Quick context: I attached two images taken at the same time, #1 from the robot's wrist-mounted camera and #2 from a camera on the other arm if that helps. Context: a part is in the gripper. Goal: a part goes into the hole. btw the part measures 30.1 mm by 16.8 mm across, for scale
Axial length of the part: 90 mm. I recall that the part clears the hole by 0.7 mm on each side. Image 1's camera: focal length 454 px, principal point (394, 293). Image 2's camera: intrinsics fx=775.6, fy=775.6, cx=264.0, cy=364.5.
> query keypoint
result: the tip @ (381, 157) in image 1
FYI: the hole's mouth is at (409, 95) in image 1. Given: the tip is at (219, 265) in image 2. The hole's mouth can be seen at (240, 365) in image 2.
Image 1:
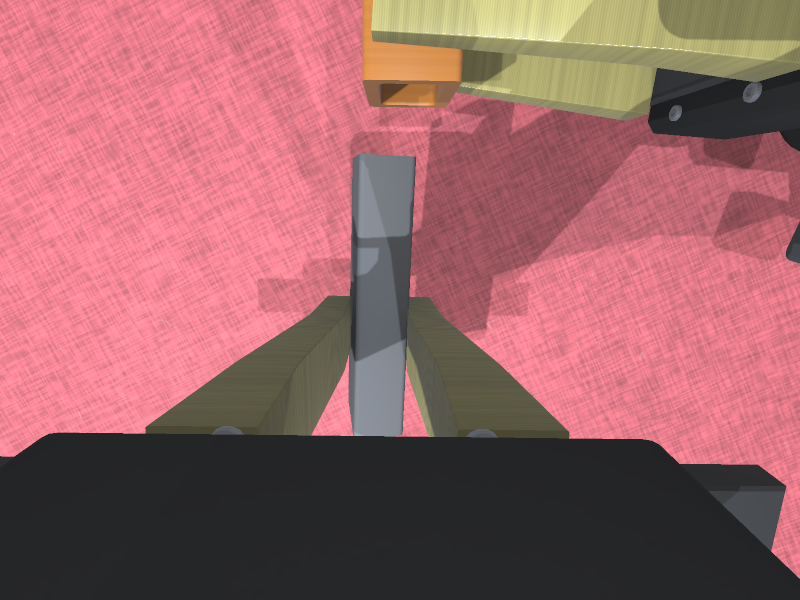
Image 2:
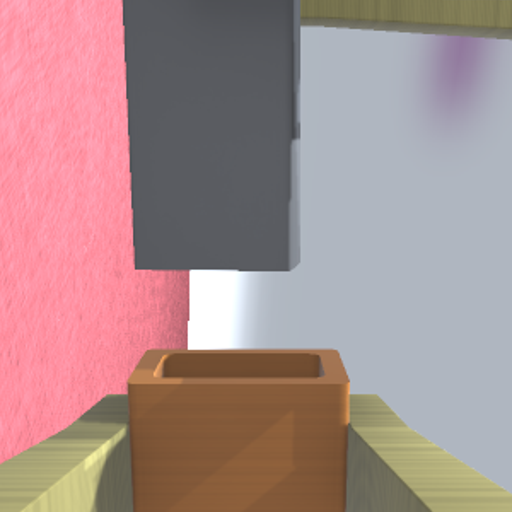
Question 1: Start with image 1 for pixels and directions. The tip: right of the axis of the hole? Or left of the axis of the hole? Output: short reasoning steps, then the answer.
Tip at (381, 157), hole at (409, 95)
Gap along the axis ≈ 17.9 mm
Pushed straight in, it lands at (382, 98)
Its miss has a component of 27.3 px left
Scale that way ≈ 3.26 px/mm
Offset = 27.3 / 3.26 = 8.4 mm
Final answer: left
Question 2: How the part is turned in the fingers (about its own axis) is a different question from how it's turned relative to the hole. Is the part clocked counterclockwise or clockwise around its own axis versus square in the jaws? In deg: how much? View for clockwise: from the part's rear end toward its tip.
9° clockwise
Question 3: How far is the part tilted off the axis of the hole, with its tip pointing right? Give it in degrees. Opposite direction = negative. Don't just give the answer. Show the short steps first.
Tip at (381, 157)
50 mm back along its center line: (377, 308)
If it were straight, that would be at (380, 309)
The difference has a component of 3.7 px left
At about 2.9 px/mm, that's 3.7 / 2.9 = 1.3 mm
Its rear end leans asin(1.3 / 50) = 1° that way, so its tip points right
Final answer: +1
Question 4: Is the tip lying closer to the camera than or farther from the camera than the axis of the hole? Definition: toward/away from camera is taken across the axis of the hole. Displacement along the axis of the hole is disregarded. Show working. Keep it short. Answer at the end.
Image 1: tip at (381, 157), hole at (409, 95)
Image 2: tip at (219, 265), hole at (240, 365)
Let g be the gap along the axis, d the offset away from image 1's camera, and s the offset to the right in image 1
s ≈ -8.4 mm
In image 1 it looks 18.3 mm out along the axis: 0.98 g + 0.19 d + 0.01 s = 18.3
In image 2 it looks -3.9 mm across the axis (right is positive): -1.0 d - 0.03 s = -3.9
Solving: g = 18.0 mm, d = 4.2 mm
Final answer: farther
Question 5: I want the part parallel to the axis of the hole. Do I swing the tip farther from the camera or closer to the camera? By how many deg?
0°
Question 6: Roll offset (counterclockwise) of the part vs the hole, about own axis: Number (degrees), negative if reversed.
-9
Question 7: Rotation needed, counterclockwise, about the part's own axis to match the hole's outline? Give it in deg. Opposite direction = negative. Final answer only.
+9
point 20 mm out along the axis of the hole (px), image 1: (408, 164)
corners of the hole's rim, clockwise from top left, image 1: (377, 83), (445, 84), (435, 105), (381, 104)
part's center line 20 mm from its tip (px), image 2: (217, 160)
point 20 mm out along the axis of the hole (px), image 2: (239, 260)
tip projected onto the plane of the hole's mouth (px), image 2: (221, 354)
